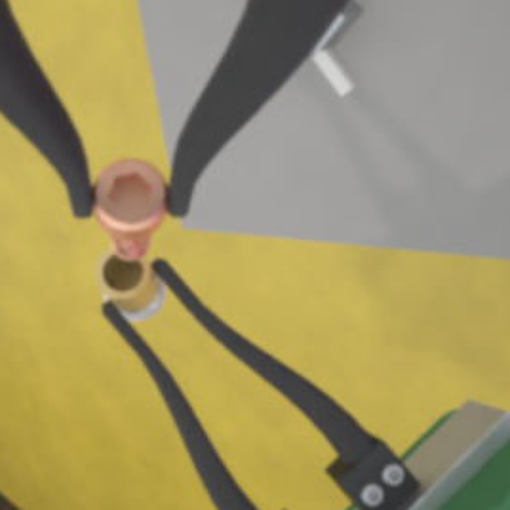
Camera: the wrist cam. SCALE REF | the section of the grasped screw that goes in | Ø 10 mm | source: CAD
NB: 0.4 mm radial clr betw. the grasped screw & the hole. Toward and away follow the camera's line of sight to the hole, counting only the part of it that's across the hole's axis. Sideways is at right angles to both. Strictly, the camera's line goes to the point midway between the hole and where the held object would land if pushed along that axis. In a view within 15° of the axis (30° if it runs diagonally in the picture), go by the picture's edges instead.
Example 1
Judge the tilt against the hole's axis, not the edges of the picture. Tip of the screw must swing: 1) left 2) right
2

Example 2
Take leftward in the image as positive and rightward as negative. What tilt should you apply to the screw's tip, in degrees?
-7°

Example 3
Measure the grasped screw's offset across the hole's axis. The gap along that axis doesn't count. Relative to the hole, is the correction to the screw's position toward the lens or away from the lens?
Toward the lens

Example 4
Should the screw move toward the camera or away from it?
toward

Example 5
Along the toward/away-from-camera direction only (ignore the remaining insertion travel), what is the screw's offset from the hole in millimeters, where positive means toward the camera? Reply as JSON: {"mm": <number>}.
{"mm": -2.4}

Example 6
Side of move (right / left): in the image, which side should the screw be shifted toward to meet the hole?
Left
